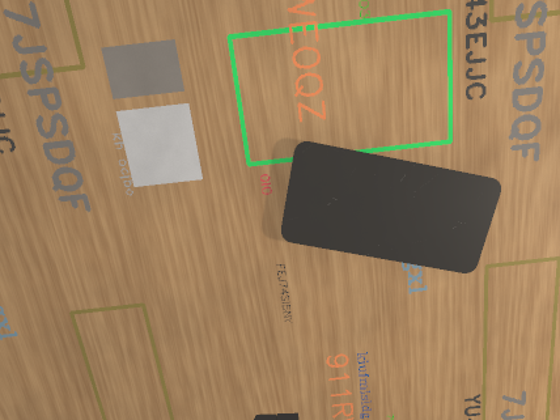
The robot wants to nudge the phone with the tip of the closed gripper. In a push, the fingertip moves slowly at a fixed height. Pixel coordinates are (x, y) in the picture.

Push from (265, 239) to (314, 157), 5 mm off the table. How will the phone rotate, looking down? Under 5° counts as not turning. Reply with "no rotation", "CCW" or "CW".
CW
